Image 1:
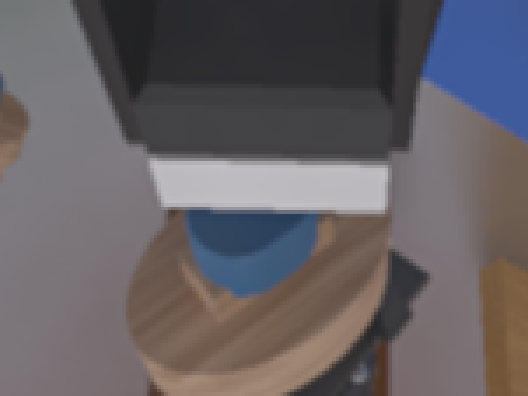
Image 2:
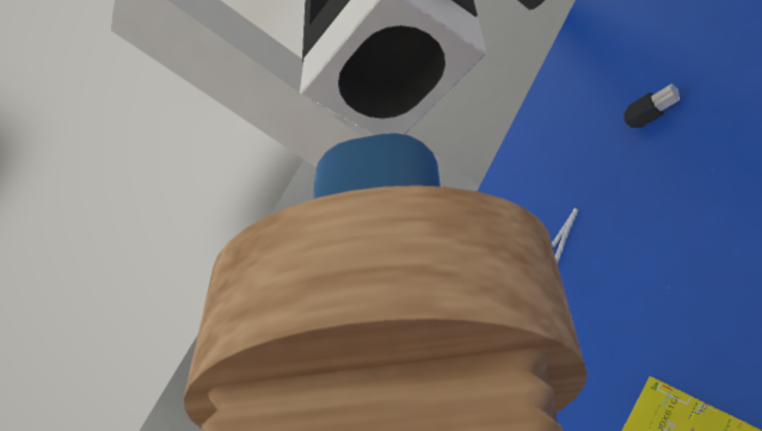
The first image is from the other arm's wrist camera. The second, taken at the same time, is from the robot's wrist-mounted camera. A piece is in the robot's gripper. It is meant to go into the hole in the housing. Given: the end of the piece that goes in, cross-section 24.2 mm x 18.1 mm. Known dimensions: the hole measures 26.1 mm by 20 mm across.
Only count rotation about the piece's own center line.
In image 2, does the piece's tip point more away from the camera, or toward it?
Away
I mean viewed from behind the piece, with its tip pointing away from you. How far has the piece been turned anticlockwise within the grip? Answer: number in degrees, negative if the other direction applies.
13
